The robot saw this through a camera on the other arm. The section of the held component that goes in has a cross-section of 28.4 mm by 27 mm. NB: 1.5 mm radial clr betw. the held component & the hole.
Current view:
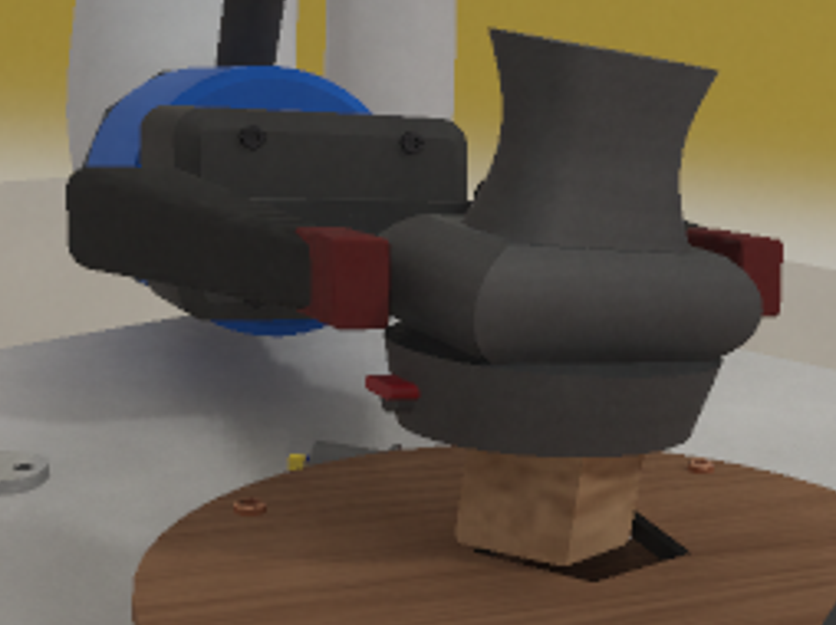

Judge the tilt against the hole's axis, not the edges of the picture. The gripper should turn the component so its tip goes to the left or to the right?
So the tip goes to the right.
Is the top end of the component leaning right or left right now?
Right
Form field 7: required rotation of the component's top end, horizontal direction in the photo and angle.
Left, 5°
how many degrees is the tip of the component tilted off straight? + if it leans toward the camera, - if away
+2°
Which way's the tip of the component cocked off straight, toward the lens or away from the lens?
Toward
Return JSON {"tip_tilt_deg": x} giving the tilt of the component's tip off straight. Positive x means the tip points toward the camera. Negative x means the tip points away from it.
{"tip_tilt_deg": 2}
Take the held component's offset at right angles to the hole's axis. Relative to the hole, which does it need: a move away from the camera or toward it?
away
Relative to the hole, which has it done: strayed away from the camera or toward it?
toward
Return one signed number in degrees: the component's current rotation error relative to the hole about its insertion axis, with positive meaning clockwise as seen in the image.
-14
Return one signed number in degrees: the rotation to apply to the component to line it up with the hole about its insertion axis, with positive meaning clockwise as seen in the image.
14
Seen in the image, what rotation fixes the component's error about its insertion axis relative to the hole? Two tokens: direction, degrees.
clockwise 14
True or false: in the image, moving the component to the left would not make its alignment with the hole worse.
False
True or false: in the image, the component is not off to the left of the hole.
False
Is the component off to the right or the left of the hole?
It's off to the left.
